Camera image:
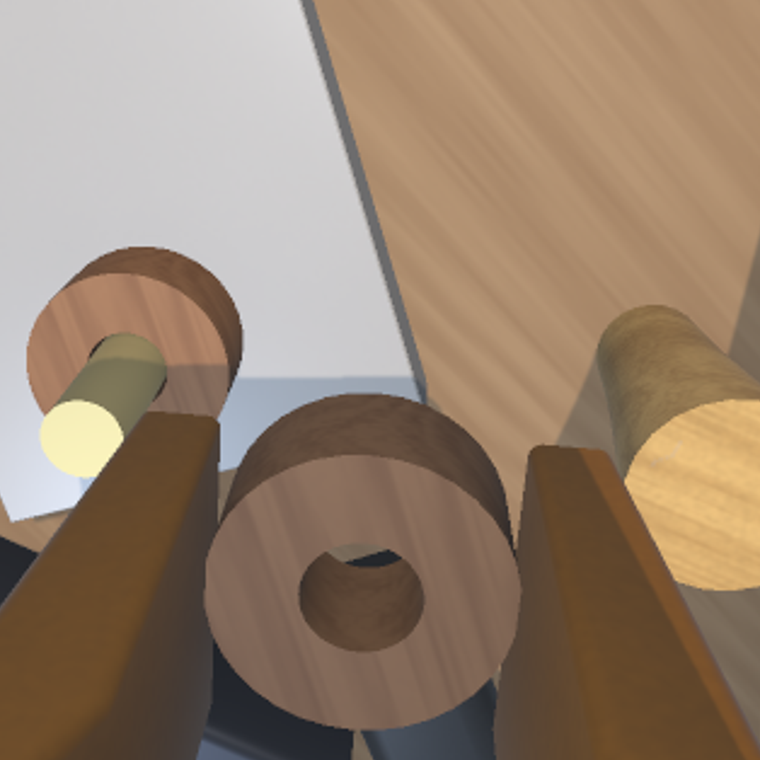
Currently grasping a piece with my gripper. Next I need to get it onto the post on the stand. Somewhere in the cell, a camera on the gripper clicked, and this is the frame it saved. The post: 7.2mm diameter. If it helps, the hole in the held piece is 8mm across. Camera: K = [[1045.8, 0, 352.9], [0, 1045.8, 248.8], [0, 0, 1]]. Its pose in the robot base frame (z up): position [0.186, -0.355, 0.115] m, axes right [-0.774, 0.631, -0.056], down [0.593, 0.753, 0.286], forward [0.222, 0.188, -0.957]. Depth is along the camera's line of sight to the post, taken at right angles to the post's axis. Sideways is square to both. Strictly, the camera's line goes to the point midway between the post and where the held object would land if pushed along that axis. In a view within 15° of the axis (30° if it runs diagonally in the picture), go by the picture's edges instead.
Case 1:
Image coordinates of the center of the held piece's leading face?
(367, 519)
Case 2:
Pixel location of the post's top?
(81, 439)
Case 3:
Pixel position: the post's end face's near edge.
(93, 403)
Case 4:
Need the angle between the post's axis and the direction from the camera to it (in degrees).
32 deg
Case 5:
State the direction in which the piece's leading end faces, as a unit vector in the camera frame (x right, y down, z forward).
[0.06, -0.29, 0.96]
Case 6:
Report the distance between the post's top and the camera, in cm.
9.4 cm
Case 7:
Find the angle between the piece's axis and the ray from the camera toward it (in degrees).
31 deg
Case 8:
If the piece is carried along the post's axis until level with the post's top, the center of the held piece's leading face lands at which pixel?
(373, 439)
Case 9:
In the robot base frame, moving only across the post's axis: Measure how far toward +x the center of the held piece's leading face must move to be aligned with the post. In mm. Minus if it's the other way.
+19.7
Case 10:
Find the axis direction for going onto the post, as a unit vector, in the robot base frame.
[0.00, 0.00, -1.00]
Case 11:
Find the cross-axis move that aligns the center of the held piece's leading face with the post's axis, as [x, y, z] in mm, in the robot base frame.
[19.7, -15.2, 0.0]
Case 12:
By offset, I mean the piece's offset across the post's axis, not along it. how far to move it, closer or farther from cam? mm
farther, 9.3 mm
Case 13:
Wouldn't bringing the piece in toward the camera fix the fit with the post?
No
